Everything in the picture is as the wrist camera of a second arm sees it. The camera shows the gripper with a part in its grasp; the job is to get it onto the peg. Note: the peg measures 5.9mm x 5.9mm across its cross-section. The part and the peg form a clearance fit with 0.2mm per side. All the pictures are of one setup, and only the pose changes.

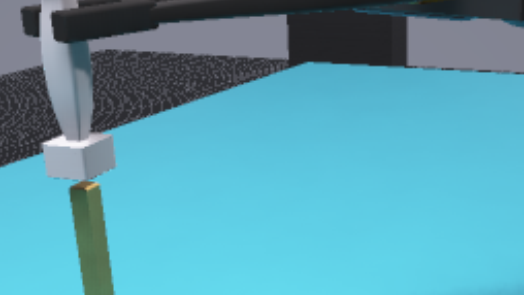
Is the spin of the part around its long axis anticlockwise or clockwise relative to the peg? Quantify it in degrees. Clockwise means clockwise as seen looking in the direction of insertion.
0°
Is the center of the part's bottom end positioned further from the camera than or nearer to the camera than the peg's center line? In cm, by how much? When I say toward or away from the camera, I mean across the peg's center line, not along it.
further, 0.01 cm
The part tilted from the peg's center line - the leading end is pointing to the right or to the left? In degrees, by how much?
0°
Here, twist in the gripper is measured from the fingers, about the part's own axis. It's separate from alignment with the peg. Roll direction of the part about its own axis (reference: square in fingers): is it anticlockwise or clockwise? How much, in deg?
anticlockwise, 26°
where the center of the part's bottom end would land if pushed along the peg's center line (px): (83, 184)

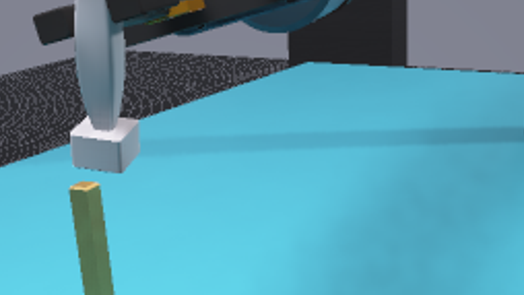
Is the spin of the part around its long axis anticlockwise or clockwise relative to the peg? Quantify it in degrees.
anticlockwise, 13°
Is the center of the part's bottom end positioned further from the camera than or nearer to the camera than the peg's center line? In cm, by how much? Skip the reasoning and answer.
nearer, 0.79 cm
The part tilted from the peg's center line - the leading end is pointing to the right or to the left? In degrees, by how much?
left, 3°
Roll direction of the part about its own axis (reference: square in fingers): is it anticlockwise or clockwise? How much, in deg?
clockwise, 3°
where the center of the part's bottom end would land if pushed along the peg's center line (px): (110, 189)
